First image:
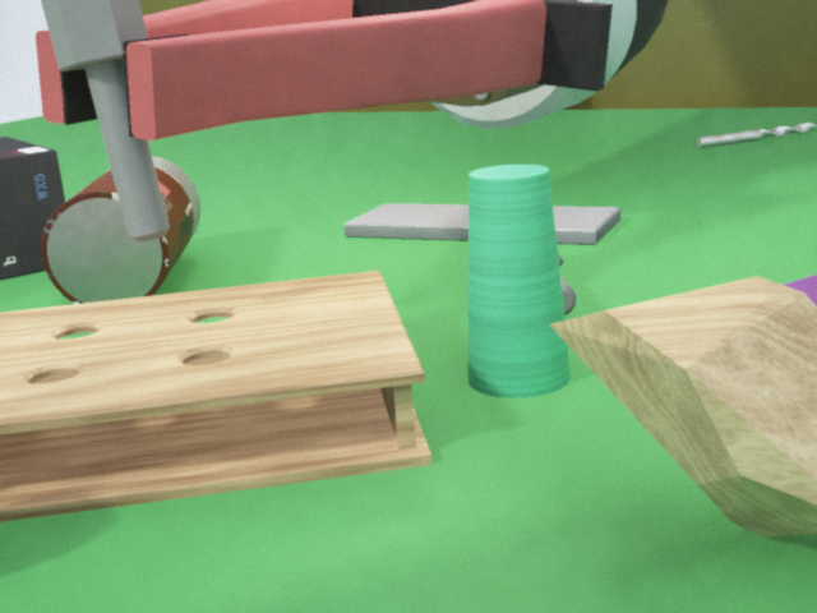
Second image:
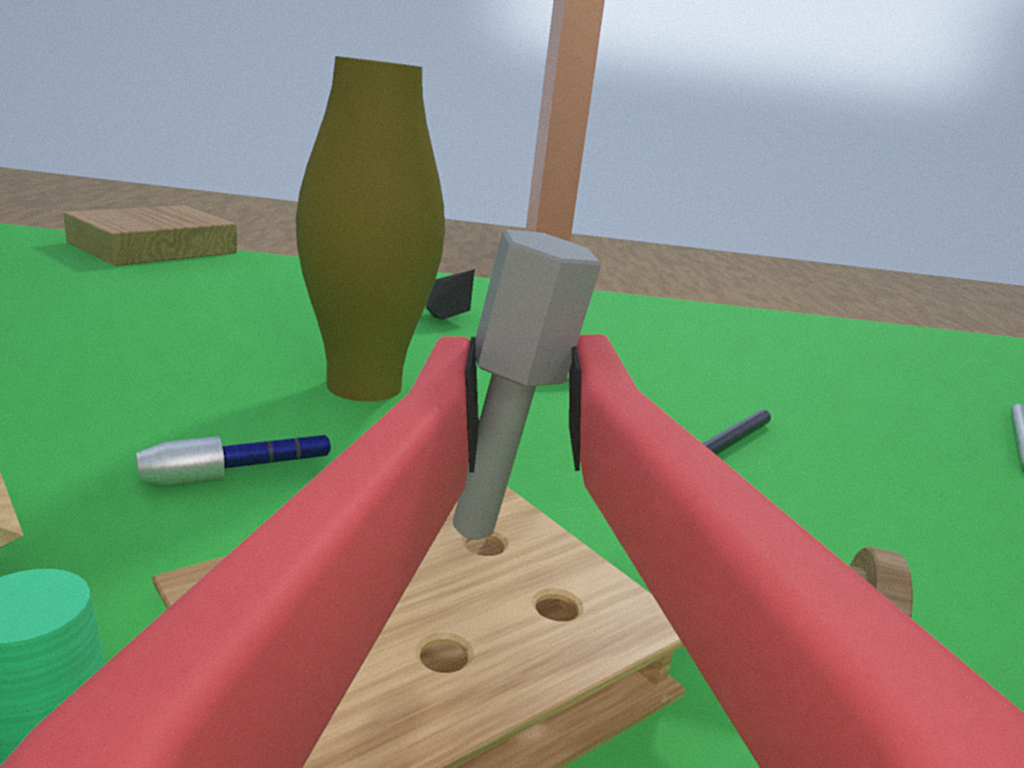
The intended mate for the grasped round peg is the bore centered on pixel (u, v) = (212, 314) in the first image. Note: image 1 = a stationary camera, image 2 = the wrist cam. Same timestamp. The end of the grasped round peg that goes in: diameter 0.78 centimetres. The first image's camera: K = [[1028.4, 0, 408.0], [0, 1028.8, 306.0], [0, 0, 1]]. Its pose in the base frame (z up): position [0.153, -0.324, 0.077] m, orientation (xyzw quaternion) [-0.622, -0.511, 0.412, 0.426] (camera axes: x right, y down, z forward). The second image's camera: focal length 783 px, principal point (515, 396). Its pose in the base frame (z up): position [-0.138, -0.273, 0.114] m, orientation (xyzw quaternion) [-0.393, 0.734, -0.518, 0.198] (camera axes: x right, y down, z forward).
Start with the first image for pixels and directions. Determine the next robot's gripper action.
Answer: Tilt the grasped round peg's top 5° right and 6° to the near side, pivoting on its tip. Shift the grasped round peg 9 mm right and 6 mm to the far side. Then guide it straight in.

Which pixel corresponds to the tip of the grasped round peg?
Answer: (150, 238)

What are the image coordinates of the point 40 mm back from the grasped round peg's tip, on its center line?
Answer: (96, 23)

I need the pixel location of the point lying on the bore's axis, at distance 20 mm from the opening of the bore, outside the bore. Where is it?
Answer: (198, 218)

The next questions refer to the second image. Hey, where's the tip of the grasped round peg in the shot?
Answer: (471, 531)

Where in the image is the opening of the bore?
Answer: (444, 651)

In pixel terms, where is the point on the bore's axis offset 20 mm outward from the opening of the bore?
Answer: (454, 557)

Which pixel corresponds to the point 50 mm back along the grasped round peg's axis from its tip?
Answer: (545, 269)

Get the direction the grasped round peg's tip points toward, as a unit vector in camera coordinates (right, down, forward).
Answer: [-0.25, 0.89, 0.38]

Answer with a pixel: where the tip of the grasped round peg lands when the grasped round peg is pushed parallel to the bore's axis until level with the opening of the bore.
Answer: (462, 613)

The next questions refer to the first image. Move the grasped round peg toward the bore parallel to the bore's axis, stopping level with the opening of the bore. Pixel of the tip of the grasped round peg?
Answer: (165, 330)

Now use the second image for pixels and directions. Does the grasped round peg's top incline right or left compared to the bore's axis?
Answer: right

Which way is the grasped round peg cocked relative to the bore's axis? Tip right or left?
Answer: left
